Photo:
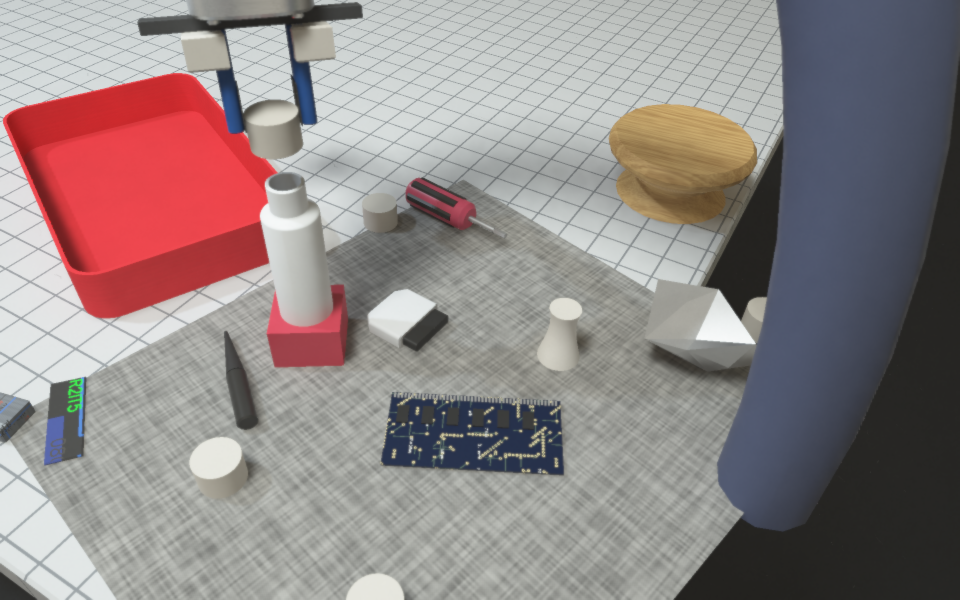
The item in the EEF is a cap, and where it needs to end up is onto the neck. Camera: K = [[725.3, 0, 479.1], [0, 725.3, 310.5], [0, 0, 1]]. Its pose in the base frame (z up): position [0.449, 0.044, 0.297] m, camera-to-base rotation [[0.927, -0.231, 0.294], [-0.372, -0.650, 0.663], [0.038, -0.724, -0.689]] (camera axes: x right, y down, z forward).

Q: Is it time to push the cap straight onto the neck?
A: Yes. It's lined up and straight, so push it straight on.
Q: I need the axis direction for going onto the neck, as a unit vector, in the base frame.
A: [0.00, 0.00, -1.00]
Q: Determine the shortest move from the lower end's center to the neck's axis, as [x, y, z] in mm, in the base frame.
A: [0.6, 0.6, 0.0]
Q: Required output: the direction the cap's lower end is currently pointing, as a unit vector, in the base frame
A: [0.01, 0.00, -1.00]
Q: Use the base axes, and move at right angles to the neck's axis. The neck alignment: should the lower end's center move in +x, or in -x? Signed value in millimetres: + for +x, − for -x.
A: 0.6
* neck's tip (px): (284, 182)
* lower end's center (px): (277, 145)
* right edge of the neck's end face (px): (304, 179)
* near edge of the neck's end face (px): (286, 192)
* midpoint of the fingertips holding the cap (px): (272, 124)
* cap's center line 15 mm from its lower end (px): (271, 117)
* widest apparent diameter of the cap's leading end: 53 px
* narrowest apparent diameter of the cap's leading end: 27 px
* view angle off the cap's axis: 60 degrees
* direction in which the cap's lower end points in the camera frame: [-0.02, 0.72, 0.69]
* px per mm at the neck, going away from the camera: 1.1
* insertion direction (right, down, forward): [-0.04, 0.72, 0.69]
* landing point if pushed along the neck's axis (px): (283, 182)
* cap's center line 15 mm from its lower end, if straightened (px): (272, 117)
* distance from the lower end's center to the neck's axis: 0.9 mm
